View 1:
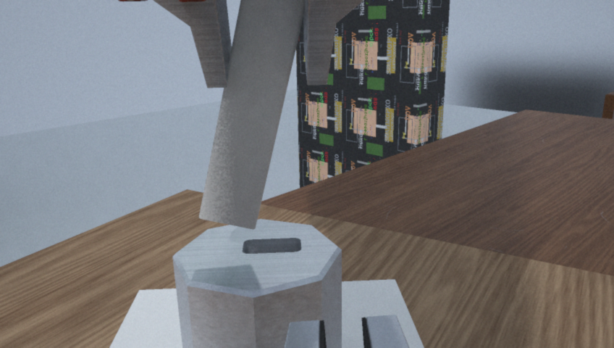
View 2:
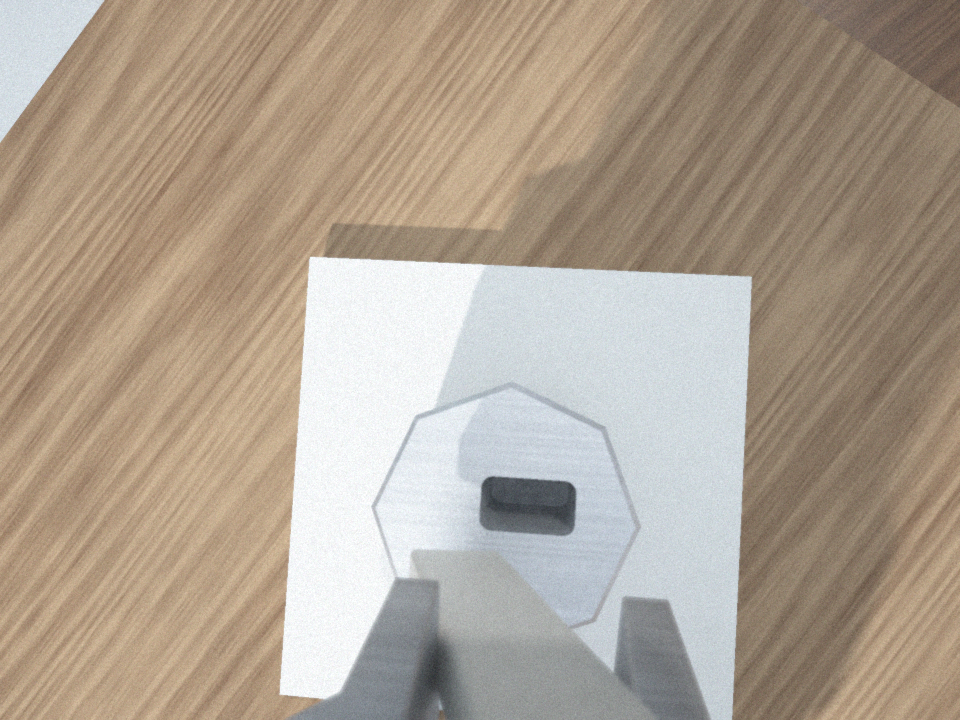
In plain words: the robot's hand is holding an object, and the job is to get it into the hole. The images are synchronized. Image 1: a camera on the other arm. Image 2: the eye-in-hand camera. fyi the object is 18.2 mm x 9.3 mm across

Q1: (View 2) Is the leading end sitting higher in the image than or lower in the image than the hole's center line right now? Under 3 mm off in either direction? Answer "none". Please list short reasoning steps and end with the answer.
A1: Leading end at [455, 574], hole at [527, 506]
Gap along the axis ≈ 15.7 mm
Pushed straight in, it lands at [463, 556]
Its miss has a component of 51.5 px down in the image
Scale that way ≈ 4.65 px/mm
Offset = 51.5 / 4.65 = 11.1 mm
Answer: lower
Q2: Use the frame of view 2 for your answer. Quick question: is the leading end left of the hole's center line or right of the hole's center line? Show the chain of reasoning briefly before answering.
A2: Leading end at [455, 574], hole at [527, 506]
Gap along the axis ≈ 15.7 mm
Pushed straight in, it lands at [463, 556]
Its miss has a component of 64.2 px left
Scale that way ≈ 4.6 px/mm
Offset = 64.2 / 4.6 = 14.0 mm
Answer: left
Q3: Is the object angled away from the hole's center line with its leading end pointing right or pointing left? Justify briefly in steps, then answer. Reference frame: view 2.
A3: Leading end at [455, 574]
50 mm back along its center line: [509, 665]
If it were straight, that would be at [410, 668]
The difference has a component of 97.7 px right
At about 7.69 px/mm, that's 97.7 / 7.69 = 12.7 mm
Its back end leans asin(12.7 / 50) = 15° that way, so its leading end points left
Answer: left
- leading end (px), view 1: [228, 218]
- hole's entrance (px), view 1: [272, 245]
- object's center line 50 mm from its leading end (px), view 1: [260, 65]
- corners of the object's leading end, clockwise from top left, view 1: [202, 208], [256, 219], [255, 229], [198, 218]
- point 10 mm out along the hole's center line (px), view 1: [270, 219]
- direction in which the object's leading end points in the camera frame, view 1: [-0.23, 0.94, 0.26]
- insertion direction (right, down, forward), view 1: [0.02, 0.95, 0.30]
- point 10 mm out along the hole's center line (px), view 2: [526, 513]
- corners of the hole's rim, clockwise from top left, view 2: [481, 475], [577, 481], [574, 537], [478, 529]
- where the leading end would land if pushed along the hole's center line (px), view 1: [231, 262]
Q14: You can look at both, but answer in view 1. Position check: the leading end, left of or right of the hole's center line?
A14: left
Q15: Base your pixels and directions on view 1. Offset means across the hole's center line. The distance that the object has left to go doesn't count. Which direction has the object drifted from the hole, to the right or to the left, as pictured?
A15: It has drifted to the left.
